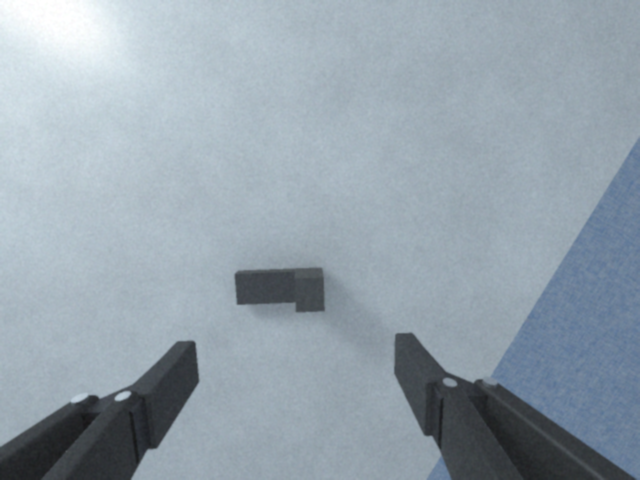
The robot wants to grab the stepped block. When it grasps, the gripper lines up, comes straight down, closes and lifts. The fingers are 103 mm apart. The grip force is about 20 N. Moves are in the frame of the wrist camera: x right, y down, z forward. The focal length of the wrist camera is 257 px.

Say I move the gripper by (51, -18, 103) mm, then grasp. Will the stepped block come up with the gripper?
No.
